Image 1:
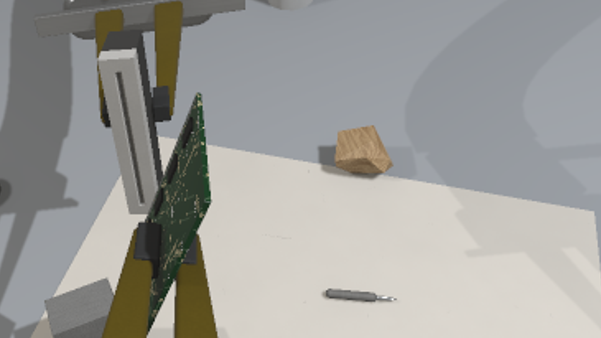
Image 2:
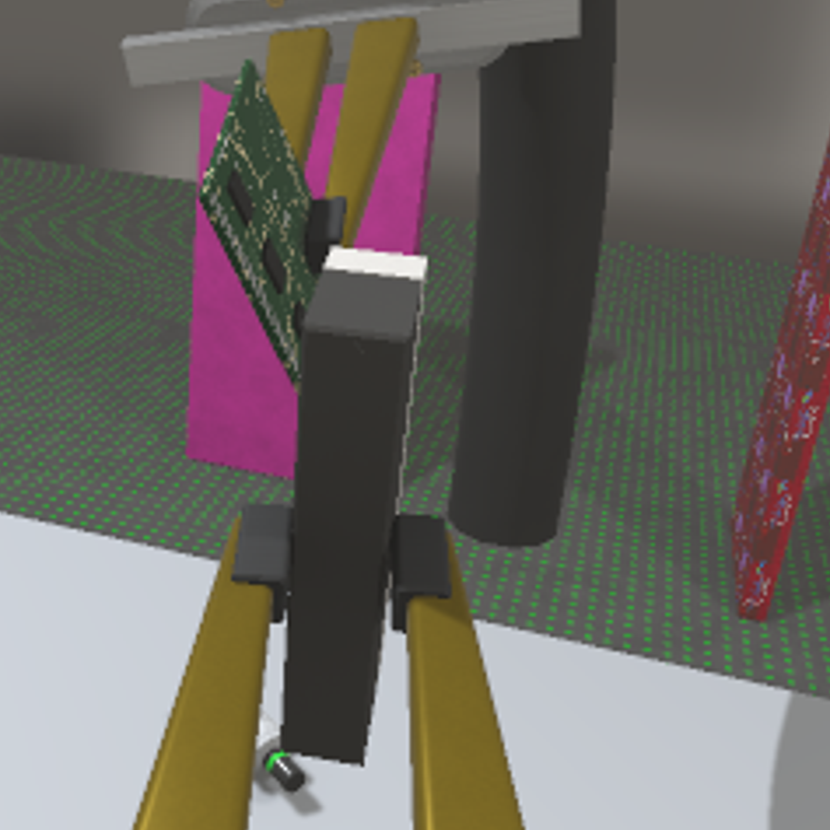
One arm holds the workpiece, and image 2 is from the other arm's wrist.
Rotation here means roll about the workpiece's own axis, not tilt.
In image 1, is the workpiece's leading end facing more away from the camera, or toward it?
away
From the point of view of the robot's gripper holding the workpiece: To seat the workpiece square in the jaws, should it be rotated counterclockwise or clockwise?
counterclockwise
